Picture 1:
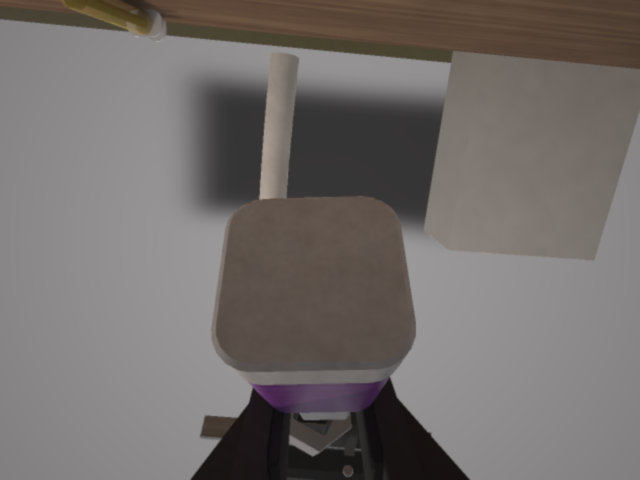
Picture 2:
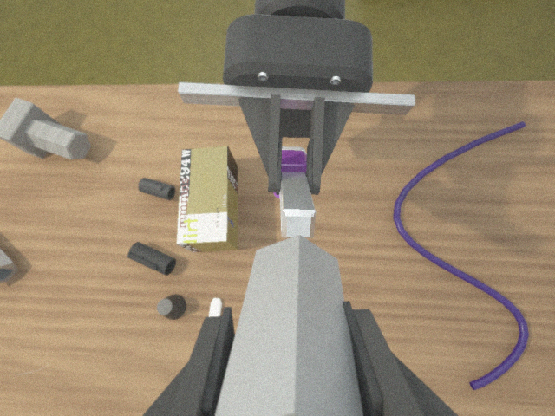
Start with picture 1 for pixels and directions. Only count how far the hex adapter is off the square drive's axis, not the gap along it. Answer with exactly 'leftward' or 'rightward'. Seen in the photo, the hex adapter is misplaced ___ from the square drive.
leftward
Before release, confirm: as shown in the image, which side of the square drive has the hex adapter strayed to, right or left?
Left
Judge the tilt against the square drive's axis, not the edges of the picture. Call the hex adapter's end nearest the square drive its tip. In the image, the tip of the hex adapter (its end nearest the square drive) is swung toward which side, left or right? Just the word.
right
